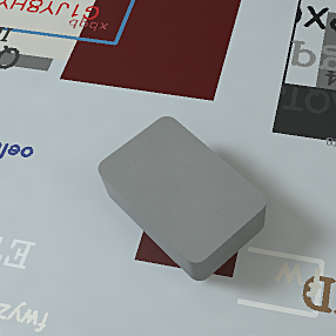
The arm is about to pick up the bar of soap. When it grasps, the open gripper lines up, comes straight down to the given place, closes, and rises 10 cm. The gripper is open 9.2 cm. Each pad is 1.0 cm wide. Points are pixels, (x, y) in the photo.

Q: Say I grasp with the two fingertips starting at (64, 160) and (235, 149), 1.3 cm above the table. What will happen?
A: It slips out as the fingers close.
